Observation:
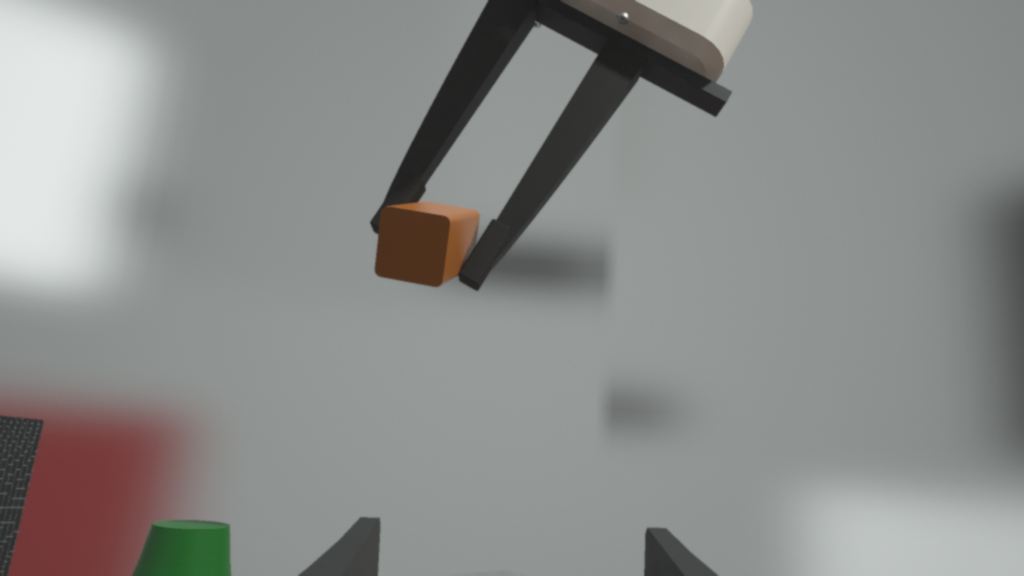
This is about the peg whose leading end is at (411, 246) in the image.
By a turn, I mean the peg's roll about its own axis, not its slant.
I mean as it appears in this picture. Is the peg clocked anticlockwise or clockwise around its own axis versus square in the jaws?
Anticlockwise

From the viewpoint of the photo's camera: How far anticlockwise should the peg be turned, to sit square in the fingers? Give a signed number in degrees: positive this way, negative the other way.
-20

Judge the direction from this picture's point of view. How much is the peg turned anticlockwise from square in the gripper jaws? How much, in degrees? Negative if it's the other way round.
+20

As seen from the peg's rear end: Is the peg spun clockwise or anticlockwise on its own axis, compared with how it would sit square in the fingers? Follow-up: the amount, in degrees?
Clockwise, 20°
